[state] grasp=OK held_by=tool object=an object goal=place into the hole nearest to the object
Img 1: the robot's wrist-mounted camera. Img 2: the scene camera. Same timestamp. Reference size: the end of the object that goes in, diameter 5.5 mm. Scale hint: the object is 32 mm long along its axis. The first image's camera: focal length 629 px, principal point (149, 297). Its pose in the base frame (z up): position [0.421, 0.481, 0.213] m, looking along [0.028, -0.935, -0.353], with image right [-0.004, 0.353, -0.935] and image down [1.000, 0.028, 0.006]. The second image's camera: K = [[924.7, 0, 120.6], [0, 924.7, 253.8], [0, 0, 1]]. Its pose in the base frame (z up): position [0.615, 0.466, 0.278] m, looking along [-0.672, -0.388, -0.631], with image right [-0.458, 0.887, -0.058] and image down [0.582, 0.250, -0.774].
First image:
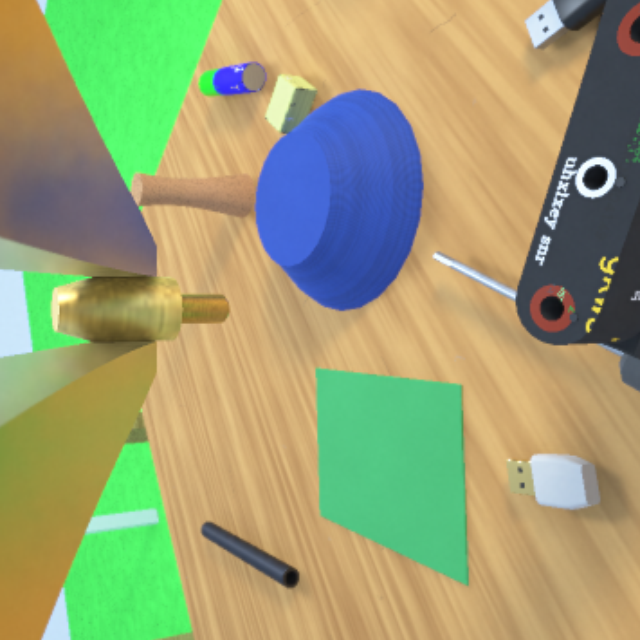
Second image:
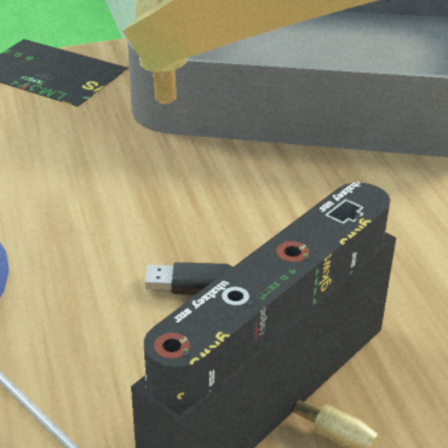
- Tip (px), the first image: (225, 308)
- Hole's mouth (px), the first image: (551, 308)
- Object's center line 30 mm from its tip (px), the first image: (69, 309)
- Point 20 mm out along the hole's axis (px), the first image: (489, 309)
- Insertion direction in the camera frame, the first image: [0.94, -0.01, 0.35]
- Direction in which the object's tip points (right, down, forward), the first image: [0.95, 0.00, 0.32]
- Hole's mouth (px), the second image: (172, 345)
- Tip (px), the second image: (165, 100)
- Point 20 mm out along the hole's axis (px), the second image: (170, 298)
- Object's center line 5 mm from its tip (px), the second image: (164, 82)
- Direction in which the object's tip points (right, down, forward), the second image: [0.09, 0.79, 0.61]
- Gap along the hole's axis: 87.5 mm
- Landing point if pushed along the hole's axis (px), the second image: (173, 343)
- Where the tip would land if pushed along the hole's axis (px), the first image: (552, 303)
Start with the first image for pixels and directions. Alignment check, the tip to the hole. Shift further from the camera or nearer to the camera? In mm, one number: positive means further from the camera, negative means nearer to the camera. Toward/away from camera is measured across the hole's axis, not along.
0.1
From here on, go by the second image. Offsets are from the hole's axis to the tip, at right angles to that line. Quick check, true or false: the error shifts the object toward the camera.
False
